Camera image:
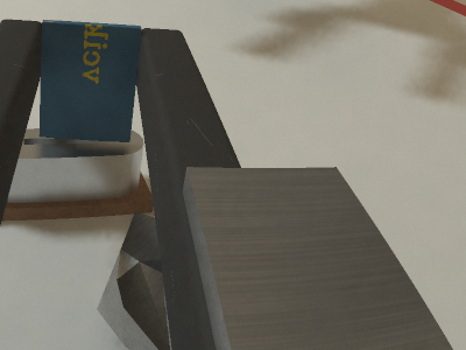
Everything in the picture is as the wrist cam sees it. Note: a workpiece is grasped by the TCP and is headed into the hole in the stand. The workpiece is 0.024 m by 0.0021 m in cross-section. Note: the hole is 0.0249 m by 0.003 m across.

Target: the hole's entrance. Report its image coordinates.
[70, 140]

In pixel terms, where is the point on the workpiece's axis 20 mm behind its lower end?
[89, 69]

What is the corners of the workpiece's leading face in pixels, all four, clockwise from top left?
[40, 133], [129, 138], [129, 142], [39, 137]

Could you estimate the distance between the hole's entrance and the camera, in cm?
13.8 cm

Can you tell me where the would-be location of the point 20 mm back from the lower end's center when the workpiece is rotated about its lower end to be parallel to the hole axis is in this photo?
[89, 69]

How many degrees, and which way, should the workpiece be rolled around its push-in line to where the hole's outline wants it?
11° counterclockwise.

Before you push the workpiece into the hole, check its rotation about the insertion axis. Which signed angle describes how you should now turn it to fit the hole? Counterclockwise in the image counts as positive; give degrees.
+11°

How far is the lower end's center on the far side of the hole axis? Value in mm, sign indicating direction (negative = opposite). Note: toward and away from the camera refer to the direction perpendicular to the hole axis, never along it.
-0.7
